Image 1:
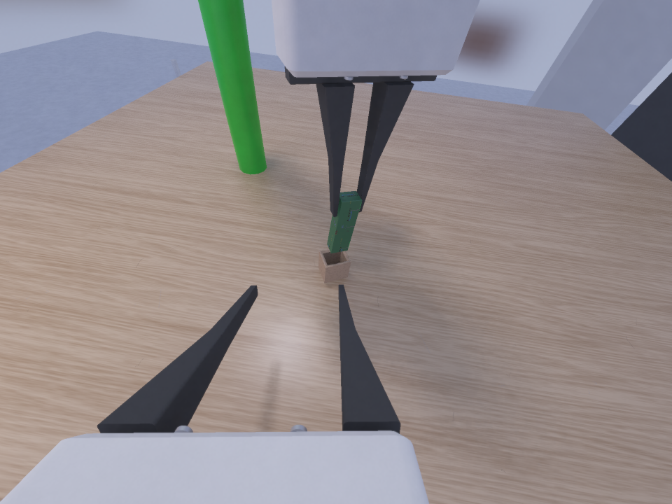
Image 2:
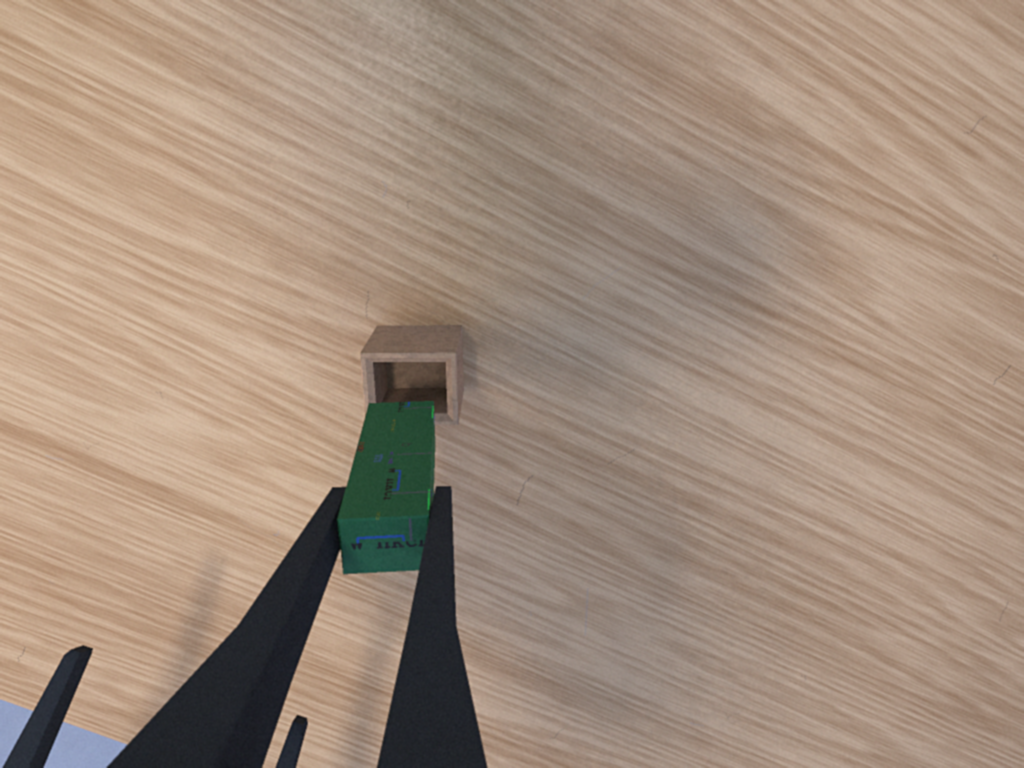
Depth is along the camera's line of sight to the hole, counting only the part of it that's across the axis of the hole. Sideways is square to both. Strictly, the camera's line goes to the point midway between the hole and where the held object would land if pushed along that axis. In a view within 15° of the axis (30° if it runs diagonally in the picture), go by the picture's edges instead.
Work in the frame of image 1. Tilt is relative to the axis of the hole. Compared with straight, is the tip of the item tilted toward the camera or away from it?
The tip is tilted 2° toward the camera.

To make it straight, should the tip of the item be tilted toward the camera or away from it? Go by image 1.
The tip should be tilted 2° away from the camera.

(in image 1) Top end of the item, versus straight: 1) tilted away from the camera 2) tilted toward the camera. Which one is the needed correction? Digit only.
2

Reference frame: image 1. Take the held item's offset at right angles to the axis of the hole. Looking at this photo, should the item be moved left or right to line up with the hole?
It should be moved left.

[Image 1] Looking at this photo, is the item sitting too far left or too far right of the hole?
It's sitting too far right.

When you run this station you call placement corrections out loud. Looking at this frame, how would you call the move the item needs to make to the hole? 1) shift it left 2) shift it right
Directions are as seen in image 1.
1

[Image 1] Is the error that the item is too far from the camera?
No

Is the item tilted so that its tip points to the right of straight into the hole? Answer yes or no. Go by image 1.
no

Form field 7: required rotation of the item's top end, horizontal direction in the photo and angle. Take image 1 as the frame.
Left, 4°

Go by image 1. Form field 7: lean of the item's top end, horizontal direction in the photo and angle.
Right, 4°
